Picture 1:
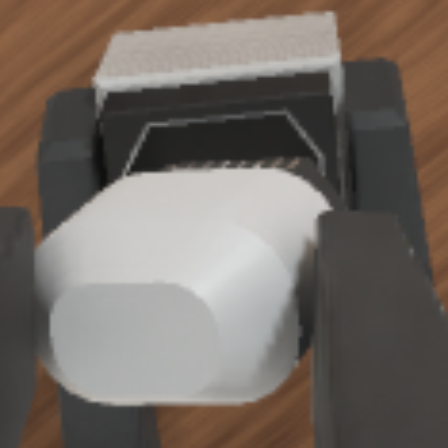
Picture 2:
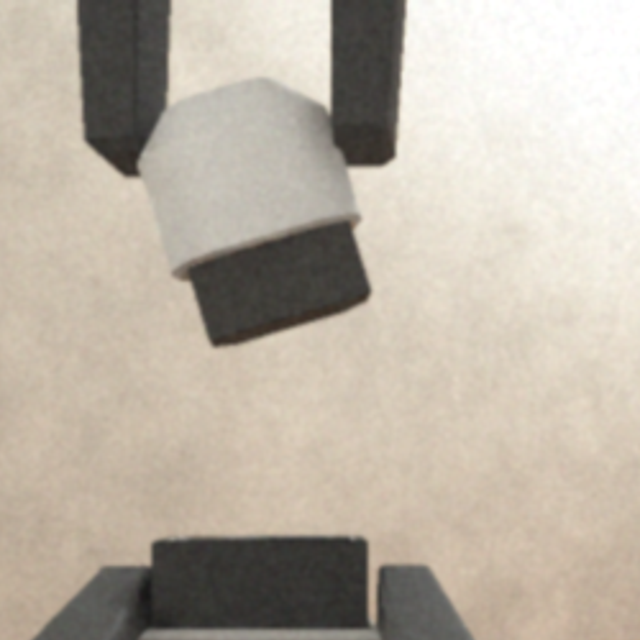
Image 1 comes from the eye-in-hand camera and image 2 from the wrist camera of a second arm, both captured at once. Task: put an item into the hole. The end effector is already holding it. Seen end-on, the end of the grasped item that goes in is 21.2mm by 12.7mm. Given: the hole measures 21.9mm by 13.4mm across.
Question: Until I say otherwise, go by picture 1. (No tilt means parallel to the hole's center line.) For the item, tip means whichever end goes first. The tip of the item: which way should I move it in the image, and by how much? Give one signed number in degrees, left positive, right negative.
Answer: 16.8°
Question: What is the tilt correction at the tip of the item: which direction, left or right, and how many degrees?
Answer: Left, 16.8°
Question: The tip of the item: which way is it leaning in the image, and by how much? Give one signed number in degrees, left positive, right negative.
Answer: -16.8°
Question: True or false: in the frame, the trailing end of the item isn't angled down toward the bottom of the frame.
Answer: False
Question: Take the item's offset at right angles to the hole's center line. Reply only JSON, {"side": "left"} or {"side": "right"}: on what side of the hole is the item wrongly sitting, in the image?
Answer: {"side": "right"}
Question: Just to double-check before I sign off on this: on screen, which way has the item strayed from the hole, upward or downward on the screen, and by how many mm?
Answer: Upward, 2.9 mm
